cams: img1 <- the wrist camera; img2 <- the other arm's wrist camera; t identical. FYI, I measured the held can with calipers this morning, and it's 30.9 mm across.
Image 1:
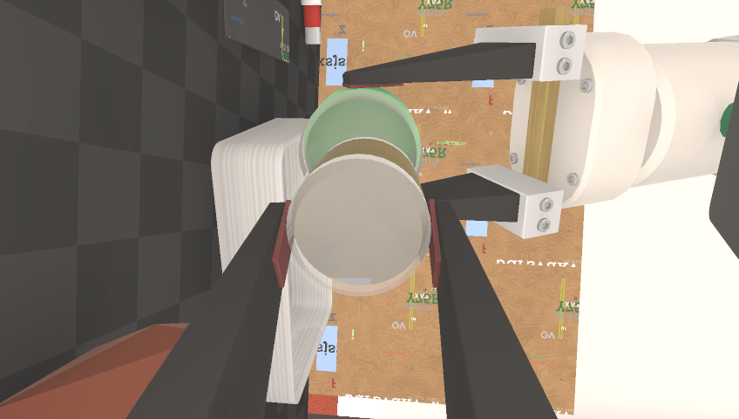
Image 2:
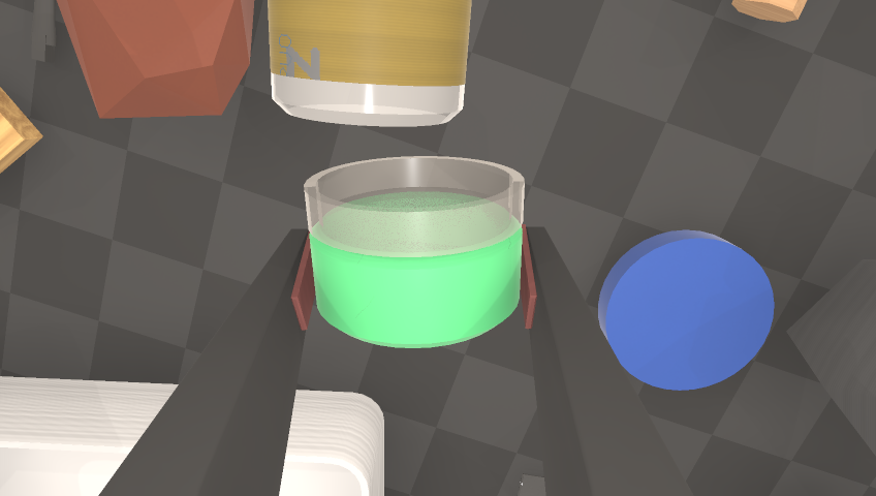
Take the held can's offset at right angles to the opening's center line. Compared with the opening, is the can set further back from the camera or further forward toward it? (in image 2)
Further forward
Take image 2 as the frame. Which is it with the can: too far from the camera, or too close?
Too close to the camera, 0.8 mm.
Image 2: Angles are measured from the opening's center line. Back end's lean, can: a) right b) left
a
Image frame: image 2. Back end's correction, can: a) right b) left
b
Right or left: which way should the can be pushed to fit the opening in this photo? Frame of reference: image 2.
It should be pushed to the right.
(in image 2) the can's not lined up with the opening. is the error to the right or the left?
to the left
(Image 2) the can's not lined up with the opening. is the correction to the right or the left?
to the right
